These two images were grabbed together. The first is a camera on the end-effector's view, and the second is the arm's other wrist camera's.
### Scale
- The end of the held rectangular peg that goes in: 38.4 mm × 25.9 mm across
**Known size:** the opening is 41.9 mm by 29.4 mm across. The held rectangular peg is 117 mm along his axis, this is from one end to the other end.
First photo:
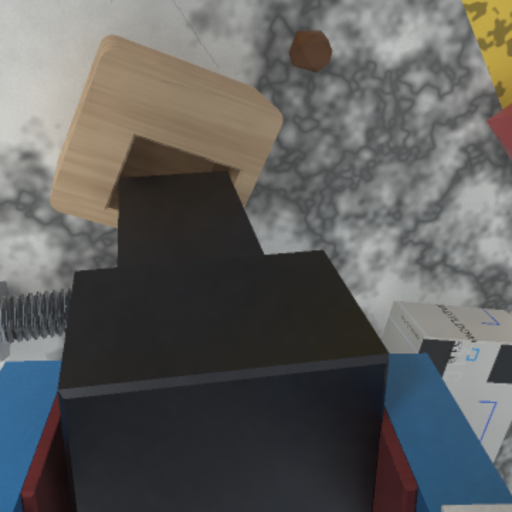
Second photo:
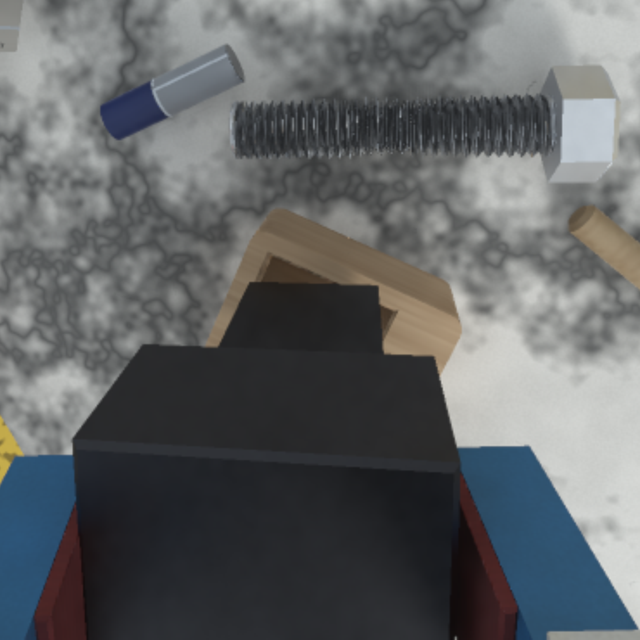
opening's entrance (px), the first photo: (174,189)
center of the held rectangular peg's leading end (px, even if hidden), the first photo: (174,205)
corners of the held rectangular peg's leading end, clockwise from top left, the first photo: (122,179), (223,172), (223,230), (126,238)
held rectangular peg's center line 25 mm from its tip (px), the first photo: (181,239)
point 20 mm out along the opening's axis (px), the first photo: (181,213)
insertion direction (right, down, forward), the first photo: [-0.17, -0.30, 0.94]
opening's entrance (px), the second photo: (312,324)
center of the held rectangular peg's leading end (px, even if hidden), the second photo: (313,323)
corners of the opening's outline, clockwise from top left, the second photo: (269,255), (394,312), (354,391), (234,335)
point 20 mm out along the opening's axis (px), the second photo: (305,350)
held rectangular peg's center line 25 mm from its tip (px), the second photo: (307,357)
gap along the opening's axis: 7.0 mm
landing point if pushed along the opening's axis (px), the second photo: (315,314)
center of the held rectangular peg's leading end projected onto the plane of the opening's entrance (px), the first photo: (172,197)

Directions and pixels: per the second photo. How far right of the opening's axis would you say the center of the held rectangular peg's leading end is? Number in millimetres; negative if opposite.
+0.3

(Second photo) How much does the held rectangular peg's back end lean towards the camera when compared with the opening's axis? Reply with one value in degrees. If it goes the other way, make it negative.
+1

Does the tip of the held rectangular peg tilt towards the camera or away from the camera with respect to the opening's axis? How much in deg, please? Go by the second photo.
1° away

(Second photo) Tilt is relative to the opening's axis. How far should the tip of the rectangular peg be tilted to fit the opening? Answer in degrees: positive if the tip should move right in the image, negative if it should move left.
+2°

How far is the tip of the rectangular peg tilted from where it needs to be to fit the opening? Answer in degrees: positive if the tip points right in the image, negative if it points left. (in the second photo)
-2°

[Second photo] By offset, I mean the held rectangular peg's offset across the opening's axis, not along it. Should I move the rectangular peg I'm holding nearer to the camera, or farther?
I should move it farther.

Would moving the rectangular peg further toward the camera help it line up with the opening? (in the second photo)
No

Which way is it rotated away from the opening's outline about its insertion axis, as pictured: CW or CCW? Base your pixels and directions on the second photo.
CCW

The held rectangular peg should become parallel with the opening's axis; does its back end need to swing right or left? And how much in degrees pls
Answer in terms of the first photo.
2° right

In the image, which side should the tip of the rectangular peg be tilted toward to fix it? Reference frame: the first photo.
Left

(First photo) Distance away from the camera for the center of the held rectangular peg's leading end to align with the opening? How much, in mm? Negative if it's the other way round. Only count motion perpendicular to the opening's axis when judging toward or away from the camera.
-2.8

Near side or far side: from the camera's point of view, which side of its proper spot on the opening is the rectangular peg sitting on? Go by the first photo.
Far side
